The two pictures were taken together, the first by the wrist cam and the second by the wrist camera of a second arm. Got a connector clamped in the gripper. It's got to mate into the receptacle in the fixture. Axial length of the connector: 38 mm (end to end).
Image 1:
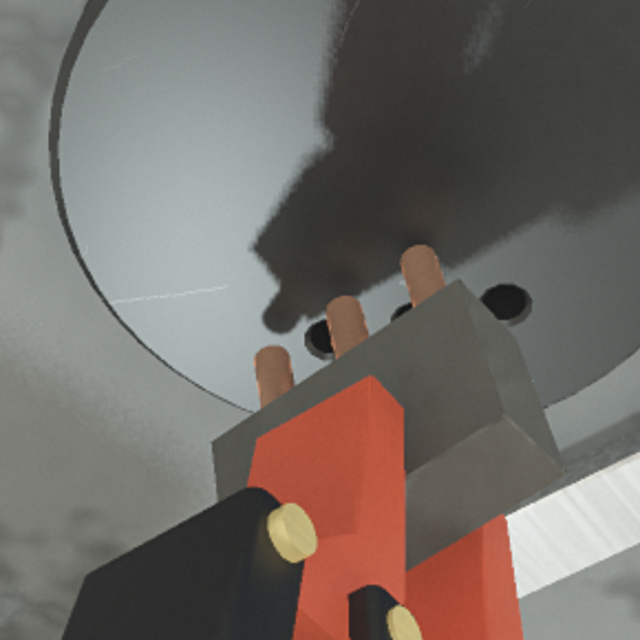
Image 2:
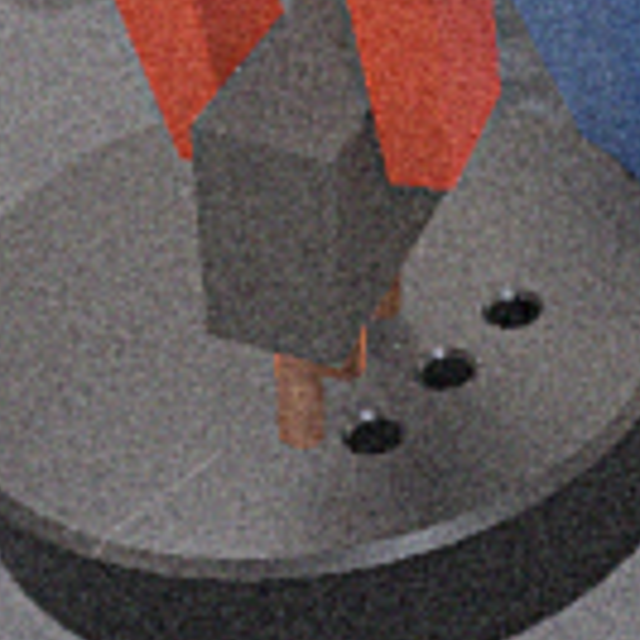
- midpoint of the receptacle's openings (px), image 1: [417, 323]

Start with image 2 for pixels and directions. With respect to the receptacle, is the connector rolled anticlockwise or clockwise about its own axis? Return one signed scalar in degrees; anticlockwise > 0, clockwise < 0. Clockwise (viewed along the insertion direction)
+21.7

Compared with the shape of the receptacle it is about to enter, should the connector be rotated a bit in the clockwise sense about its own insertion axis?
Yes
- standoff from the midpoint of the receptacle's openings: 3 mm

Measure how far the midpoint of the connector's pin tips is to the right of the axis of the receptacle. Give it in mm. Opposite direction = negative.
-11

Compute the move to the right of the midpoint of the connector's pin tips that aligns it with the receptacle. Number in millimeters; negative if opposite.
+11

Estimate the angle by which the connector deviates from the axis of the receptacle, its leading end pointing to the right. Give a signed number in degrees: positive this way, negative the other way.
-11.5
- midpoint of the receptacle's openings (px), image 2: [445, 368]
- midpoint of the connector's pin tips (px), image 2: [342, 367]

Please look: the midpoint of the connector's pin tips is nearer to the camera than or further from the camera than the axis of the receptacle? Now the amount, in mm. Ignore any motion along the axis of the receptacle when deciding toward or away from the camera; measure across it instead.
0 mm
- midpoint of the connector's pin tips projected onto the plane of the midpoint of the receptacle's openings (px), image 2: [348, 389]
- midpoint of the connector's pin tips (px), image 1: [343, 309]
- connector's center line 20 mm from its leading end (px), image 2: [339, 207]
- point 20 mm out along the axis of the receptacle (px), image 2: [411, 218]
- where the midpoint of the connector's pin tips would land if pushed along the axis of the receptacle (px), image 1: [344, 295]
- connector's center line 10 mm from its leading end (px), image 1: [356, 361]
